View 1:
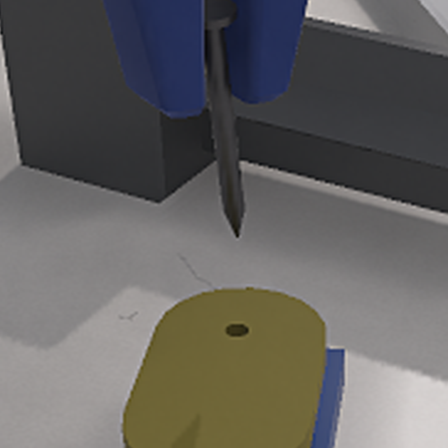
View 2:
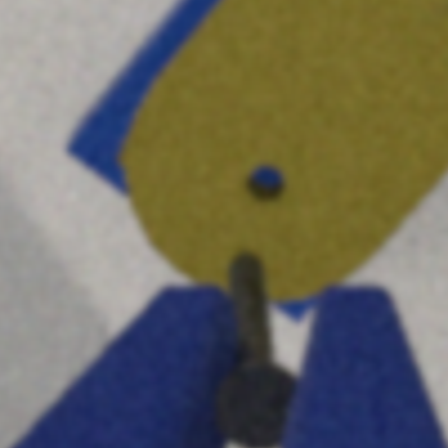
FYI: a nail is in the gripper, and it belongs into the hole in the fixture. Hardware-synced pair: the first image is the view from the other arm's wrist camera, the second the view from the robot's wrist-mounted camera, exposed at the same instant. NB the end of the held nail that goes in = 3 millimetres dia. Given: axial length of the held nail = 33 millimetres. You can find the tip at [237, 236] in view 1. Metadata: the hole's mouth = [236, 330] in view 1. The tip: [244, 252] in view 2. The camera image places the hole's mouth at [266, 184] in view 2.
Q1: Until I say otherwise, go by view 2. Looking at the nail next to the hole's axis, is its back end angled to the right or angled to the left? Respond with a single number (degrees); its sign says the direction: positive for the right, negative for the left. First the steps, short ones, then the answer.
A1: Tip at [244, 252]
30 mm back along its center line: [259, 394]
If it were straight, that would be at [212, 416]
The difference has a component of 41.3 px to the right
At about 14.02 px/mm, that's 41.3 / 14.02 = 2.9 mm
Its back end leans asin(2.9 / 30) = 6° that way, so its tip points to the left
Answer: 6
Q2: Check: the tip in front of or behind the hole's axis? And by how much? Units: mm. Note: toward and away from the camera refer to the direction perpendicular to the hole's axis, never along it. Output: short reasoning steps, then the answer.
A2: View 2: tip at [244, 252], hole at [266, 184]
View 1: tip at [237, 236], hole at [236, 330]
Let g be the gap along the axis, d the offset away from view 2's camera, and s the offset to the right in view 2
s ≈ -0.7 mm
In view 2 it looks 5.9 mm out along the axis: 0.37 g + 0.93 d = 5.9
In view 1 it looks 12.8 mm out along the axis: 0.83 g + 0.53 d - 0.16 s = 12.8
Solving: g = 15.1 mm, d = 0.4 mm
Answer: 0.4 mm behind
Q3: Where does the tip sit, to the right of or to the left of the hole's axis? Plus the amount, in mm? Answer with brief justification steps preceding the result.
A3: Tip at [244, 252], hole at [266, 184]
Gap along the axis ≈ 15.0 mm
Pushed straight in, it lands at [257, 186]
Its miss has a component of 8.0 px to the left
Scale that way ≈ 11.21 px/mm
Offset = 8.0 / 11.21 = 0.7 mm
Answer: 0.7 mm left
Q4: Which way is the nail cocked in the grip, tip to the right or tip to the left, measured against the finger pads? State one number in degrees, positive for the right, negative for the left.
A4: -10
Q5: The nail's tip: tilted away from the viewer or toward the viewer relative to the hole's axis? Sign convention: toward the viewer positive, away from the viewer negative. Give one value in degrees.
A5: -4
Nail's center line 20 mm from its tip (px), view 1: [221, 105]
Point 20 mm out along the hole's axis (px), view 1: [232, 206]
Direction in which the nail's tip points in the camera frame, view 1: [0.02, 0.69, 0.72]
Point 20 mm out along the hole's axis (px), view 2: [249, 273]
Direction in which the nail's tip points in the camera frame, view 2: [-0.17, -0.34, 0.92]
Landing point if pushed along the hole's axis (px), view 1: [240, 327]
